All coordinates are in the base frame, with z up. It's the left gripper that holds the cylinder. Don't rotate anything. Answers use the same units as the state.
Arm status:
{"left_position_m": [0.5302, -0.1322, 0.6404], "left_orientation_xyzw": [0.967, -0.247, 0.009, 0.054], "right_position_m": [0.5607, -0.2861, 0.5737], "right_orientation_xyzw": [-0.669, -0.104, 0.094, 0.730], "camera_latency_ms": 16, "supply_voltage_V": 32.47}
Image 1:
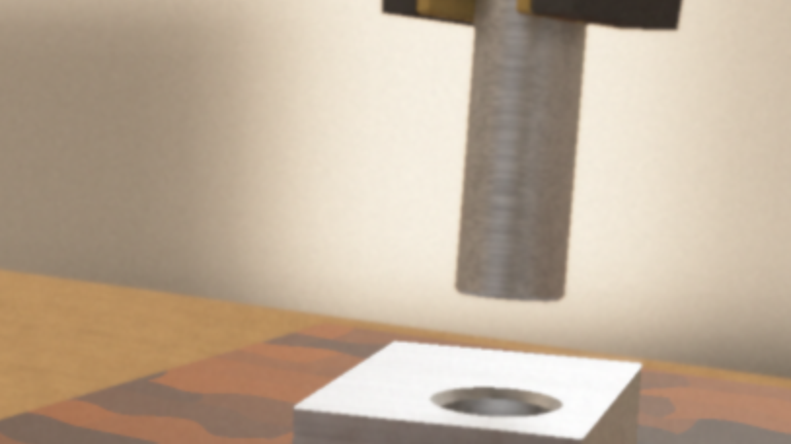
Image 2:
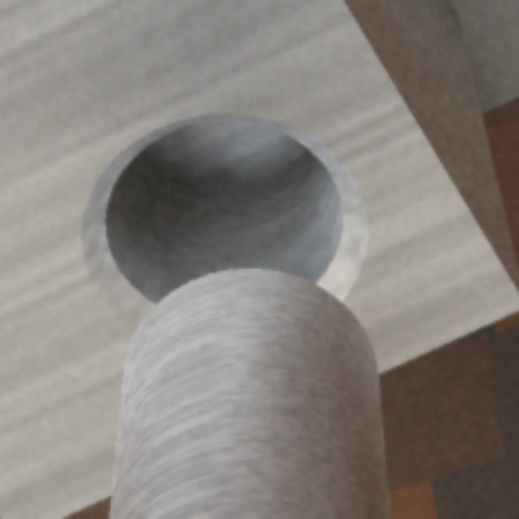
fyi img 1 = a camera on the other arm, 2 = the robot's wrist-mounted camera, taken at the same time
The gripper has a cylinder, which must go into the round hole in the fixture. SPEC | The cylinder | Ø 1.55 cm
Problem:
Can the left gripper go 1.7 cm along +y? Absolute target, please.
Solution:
[0.5302, -0.1152, 0.6404]

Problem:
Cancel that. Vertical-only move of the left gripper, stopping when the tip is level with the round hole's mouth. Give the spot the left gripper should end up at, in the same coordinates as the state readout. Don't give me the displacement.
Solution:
[0.5302, -0.1322, 0.6253]

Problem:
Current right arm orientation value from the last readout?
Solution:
[-0.669, -0.104, 0.094, 0.730]
